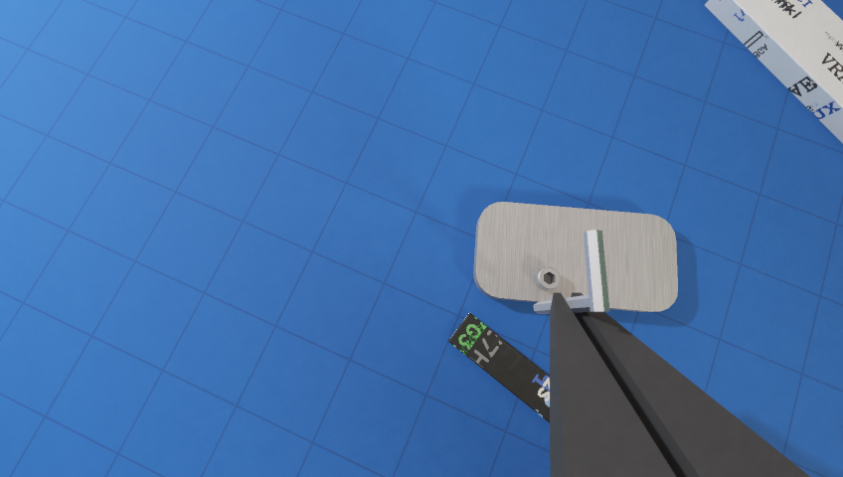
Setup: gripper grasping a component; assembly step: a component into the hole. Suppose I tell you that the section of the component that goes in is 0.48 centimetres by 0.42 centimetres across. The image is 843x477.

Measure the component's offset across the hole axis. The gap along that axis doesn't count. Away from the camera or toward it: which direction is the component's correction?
Away from the camera.
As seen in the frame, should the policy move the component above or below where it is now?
Above
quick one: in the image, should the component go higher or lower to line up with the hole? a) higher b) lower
a
